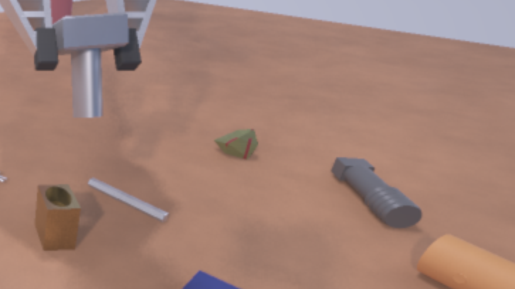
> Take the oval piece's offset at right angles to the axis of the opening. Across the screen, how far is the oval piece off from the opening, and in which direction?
9.0 mm to the right
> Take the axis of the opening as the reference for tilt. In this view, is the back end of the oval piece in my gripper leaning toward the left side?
Yes
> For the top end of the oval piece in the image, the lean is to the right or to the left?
left
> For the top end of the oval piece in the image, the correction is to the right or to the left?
right
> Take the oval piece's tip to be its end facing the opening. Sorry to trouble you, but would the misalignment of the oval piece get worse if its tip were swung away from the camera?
No
